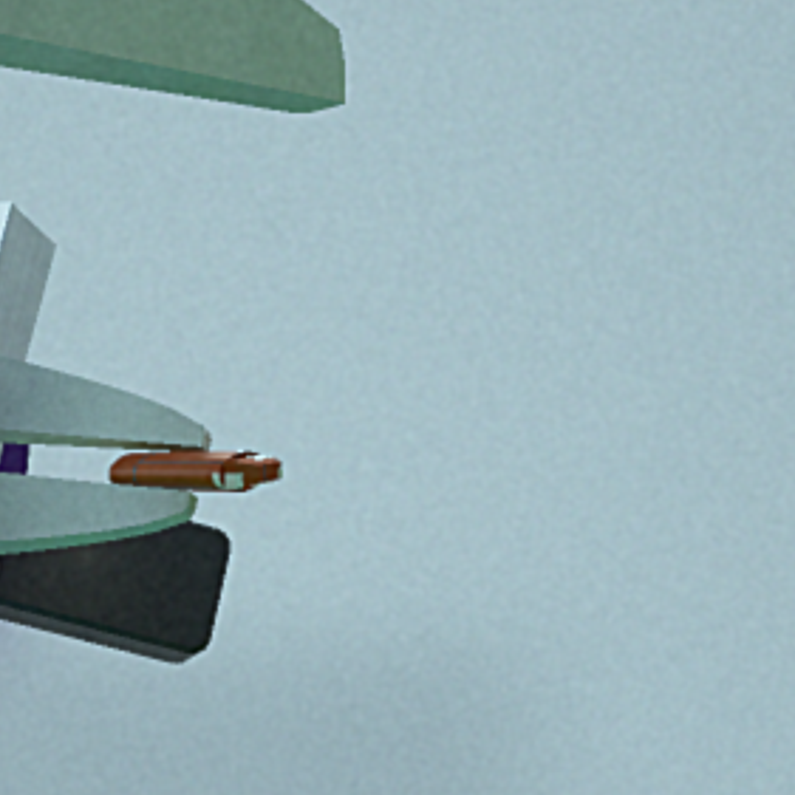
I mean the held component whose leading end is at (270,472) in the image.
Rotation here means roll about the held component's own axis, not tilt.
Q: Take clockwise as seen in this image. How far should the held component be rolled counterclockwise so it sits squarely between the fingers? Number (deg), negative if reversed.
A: -26.6
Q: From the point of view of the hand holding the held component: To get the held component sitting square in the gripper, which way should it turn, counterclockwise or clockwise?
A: Counterclockwise
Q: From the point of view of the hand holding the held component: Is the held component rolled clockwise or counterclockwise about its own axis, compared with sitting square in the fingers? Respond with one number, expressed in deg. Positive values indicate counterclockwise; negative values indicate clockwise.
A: -26.6
